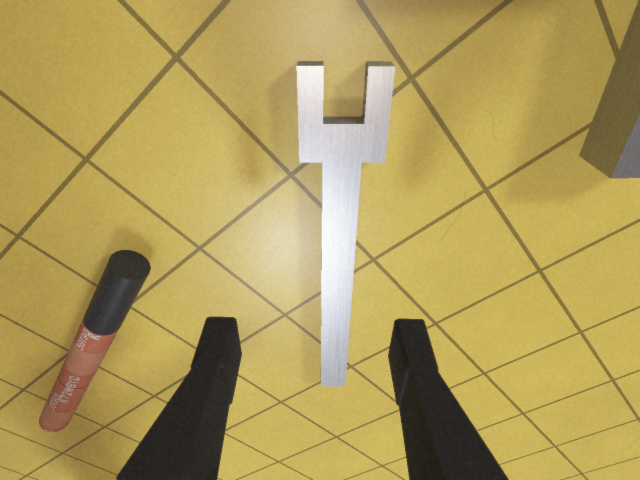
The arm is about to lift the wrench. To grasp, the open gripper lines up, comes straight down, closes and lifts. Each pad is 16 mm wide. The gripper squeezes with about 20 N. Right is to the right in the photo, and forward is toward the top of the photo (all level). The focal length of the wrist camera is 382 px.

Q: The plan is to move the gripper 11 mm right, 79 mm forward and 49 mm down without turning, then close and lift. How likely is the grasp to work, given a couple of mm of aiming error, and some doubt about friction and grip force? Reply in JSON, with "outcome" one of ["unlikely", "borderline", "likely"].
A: {"outcome": "borderline"}

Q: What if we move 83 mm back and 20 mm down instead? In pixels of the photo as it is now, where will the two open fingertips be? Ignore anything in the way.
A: (267, 419) and (366, 420)

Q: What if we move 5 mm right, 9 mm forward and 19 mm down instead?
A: (261, 274) and (400, 276)

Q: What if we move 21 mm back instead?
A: (247, 377) and (384, 378)

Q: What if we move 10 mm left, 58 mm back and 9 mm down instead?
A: (235, 410) and (348, 411)

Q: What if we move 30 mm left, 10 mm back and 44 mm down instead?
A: (189, 271) and (302, 273)

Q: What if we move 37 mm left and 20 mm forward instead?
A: (101, 290) and (268, 292)

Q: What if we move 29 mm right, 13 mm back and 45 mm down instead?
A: (327, 274) and (437, 275)
